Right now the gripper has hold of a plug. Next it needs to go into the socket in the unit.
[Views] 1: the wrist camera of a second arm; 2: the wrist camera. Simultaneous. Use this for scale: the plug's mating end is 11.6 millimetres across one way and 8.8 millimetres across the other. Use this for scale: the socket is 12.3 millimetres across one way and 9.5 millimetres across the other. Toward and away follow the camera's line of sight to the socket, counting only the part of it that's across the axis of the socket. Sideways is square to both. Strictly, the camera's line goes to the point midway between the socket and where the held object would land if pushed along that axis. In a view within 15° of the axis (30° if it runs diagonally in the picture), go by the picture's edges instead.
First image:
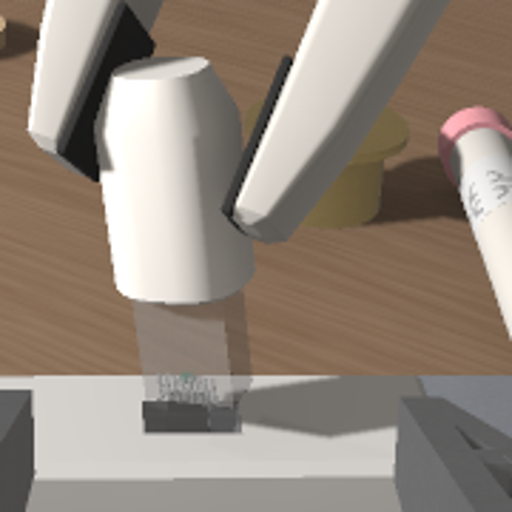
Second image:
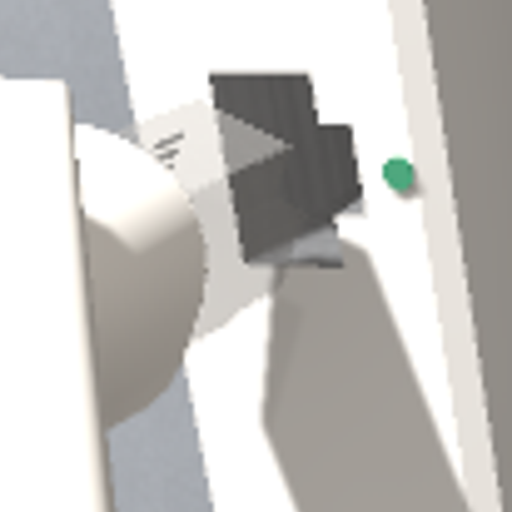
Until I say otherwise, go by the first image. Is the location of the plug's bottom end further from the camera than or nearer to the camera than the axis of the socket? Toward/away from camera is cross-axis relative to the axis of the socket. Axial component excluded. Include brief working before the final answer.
The first image: tip at [199, 392], socket at [191, 417]
The second image: tip at [216, 210], socket at [276, 170]
Let g be the gap along the axis, d the offset away from the first image's camera, and s the offset to the right in the first image
s ≈ 0.9 mm
In the first image it looks 3.1 mm out along the axis: 0.82 g + 0.57 d = 3.1
In the second image it looks 4.2 mm out along the axis: 0.62 g - 0.65 d + 0.43 s = 4.2
Solving: g = 4.7 mm, d = -1.4 mm
Answer: nearer

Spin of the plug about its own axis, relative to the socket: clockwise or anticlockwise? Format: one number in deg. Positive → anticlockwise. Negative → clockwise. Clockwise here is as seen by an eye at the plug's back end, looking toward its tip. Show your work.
Across its tip, its midline runs from [156, 387] to [243, 396]
Matched to the socket, that would run from [152, 397] to [246, 386]
So it's rolled about 26° clockwise
Answer: -26

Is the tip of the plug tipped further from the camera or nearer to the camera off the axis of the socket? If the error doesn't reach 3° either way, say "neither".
nearer

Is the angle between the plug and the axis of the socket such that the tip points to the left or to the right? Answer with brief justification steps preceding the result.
Tip at [199, 392]
30 mm back along its center line: [171, 161]
If it were straight, that would be at [210, 168]
The difference has a component of 39.7 px to the left
At about 8.87 px/mm, that's 39.7 / 8.87 = 4.5 mm
Its back end leans asin(4.5 / 30) = 9° that way, so its tip points to the right
Answer: right
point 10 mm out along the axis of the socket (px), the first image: [194, 349]
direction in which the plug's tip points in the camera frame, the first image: [0.10, 0.87, 0.47]
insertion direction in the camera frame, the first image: [-0.04, 0.83, 0.56]
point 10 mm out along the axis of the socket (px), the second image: [185, 231]
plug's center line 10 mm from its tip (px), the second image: [133, 250]
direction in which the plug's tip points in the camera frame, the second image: [0.49, -0.35, 0.80]
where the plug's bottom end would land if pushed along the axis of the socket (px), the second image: [258, 181]
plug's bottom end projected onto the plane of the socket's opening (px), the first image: [198, 423]
